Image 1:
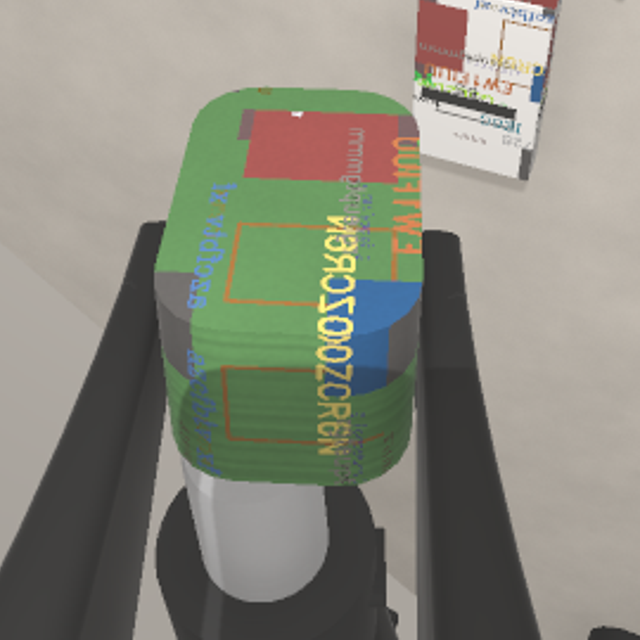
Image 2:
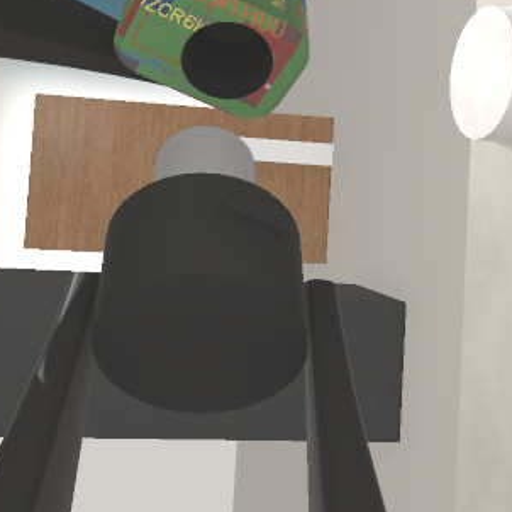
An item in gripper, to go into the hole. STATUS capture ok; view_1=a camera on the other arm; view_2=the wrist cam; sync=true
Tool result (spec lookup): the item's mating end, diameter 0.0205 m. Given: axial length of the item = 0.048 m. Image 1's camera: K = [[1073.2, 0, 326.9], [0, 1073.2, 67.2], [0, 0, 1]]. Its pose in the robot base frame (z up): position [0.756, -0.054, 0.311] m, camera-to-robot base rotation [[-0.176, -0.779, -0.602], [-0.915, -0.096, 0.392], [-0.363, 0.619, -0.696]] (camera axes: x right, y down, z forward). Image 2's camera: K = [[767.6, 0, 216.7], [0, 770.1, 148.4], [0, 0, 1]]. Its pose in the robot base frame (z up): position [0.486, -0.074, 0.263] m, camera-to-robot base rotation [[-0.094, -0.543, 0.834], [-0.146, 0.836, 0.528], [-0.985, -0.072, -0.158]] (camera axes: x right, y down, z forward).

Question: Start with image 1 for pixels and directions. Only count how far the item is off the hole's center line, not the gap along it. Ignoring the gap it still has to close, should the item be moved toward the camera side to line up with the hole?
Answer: Yes

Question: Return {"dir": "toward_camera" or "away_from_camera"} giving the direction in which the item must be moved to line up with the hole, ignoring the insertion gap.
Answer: {"dir": "toward_camera"}

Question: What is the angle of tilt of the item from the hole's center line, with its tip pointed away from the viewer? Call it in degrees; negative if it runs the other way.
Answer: 0

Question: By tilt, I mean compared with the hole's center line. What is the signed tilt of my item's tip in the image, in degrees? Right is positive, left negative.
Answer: -4°

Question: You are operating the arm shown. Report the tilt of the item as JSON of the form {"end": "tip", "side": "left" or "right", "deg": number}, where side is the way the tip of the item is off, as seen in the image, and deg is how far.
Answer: {"end": "tip", "side": "left", "deg": 4}
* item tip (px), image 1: (249, 445)
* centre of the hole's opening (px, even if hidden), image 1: (302, 325)
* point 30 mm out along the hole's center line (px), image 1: (304, 464)
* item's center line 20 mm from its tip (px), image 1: (262, 523)
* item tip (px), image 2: (205, 164)
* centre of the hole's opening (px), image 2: (226, 61)
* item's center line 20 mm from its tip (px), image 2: (203, 230)
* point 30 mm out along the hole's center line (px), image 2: (220, 146)
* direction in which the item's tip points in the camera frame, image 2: [0.01, -0.61, 0.80]
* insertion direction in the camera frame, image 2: [0.05, -0.64, 0.76]
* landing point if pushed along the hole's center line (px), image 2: (212, 88)
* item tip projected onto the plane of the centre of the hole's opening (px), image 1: (241, 319)

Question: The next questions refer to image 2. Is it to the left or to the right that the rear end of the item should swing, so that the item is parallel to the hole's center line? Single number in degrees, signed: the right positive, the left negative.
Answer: -2

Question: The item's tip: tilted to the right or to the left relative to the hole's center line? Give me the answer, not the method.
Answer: left
